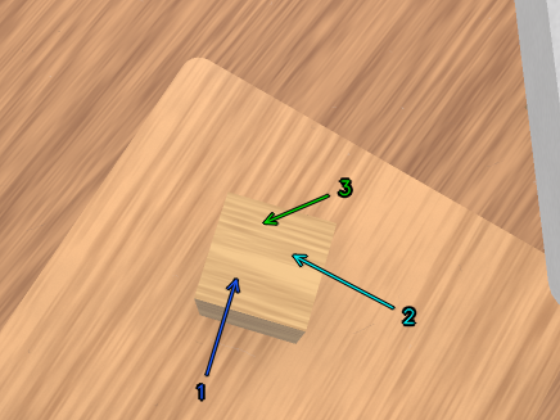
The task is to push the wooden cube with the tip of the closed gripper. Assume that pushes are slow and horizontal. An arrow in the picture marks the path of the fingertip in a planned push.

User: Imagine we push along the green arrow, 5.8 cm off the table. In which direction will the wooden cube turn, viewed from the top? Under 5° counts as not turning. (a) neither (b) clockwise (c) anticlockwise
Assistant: c
